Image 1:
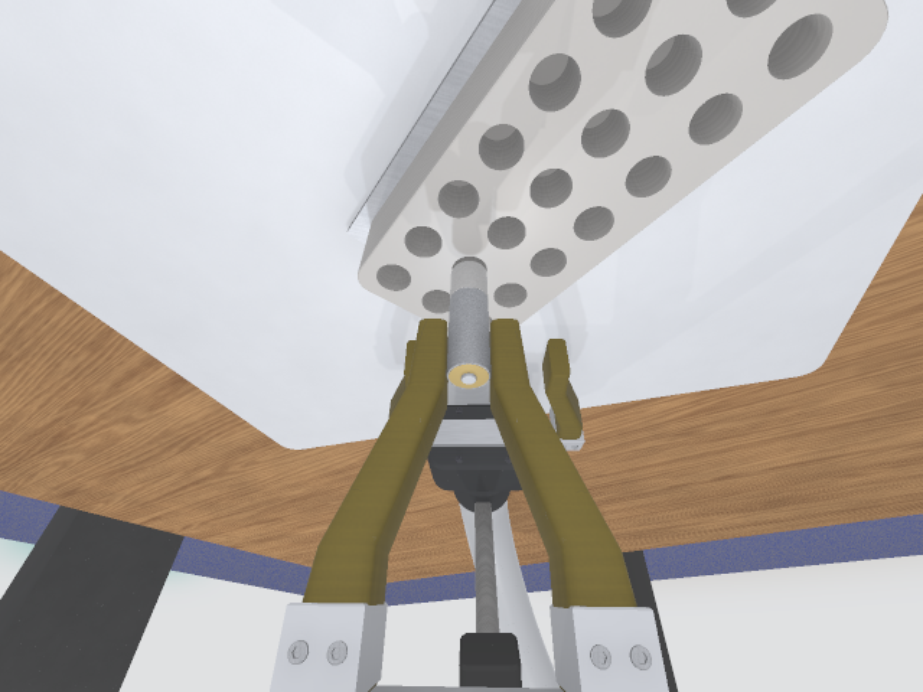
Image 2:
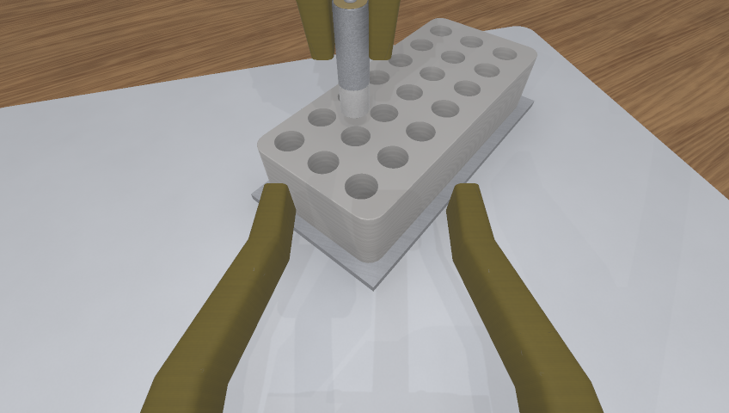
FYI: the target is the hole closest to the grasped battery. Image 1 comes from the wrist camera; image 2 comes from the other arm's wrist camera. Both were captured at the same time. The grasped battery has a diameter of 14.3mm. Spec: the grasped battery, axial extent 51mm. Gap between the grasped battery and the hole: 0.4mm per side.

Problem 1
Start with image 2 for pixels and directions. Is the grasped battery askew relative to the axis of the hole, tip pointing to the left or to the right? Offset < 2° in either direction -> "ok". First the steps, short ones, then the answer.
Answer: Tip at [355, 109]
30 mm back along its center line: [352, 51]
If it were straight, that would be at [352, 51]
The difference has a component of 0.0 px to the left
At about 2.36 px/mm, that's 0.0 / 2.36 = 0.0 mm
Its back end leans asin(0.0 / 30) = 0° that way
So: ok
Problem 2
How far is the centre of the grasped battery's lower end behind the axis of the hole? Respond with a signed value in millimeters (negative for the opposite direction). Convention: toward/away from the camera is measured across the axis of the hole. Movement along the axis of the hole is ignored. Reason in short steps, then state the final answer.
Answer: Image 2: tip at [355, 109], hole at [355, 136]
Image 1: tip at [468, 274], hole at [469, 270]
Let g be the gap along the axis, d the offset away from image 2's camera, and s the offset to the right in image 2
s ≈ 0.3 mm
In image 2 it looks 12.8 mm out along the axis: 0.75 g + 0.66 d = 12.8
In image 1 it looks 1.5 mm out along the axis: 0.64 g - 0.77 d - 0.05 s = 1.5
Solving: g = 10.9 mm, d = 7.1 mm
So: +7.1
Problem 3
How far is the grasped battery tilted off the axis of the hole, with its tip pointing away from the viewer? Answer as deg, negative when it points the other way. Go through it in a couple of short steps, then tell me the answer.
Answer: If it were straight, the grasped battery would be seen about 53° from end-on
It's seen about 53° from end-on
Its back end leans 53 - 53 = 0°
So: 0
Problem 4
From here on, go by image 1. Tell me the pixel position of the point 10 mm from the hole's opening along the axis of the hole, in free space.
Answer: [469, 286]
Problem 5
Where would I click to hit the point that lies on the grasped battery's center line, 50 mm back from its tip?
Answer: [468, 377]
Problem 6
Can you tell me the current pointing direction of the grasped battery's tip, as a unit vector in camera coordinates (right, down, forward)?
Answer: [0.01, -0.77, 0.64]
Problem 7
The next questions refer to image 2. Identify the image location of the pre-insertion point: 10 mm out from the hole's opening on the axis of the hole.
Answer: [354, 120]
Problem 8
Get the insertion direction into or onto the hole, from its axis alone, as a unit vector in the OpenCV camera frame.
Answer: [0.01, 0.60, 0.80]
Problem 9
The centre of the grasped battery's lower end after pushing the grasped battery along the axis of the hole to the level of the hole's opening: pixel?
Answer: [355, 126]
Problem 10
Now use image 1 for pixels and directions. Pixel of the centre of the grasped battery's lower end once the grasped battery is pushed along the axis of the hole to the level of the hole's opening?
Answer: [469, 257]
